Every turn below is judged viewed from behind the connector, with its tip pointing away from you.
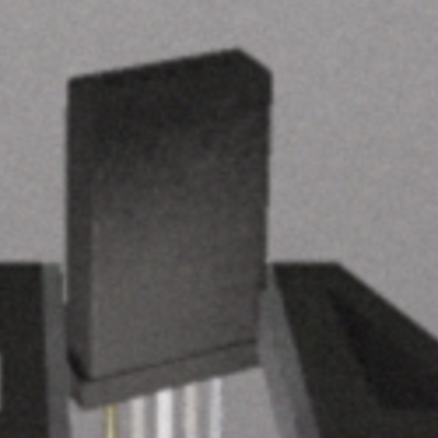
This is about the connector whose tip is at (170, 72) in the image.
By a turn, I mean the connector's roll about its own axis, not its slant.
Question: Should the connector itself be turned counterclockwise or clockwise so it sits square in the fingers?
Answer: counterclockwise
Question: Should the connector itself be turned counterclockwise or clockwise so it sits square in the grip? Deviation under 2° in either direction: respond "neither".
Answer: counterclockwise
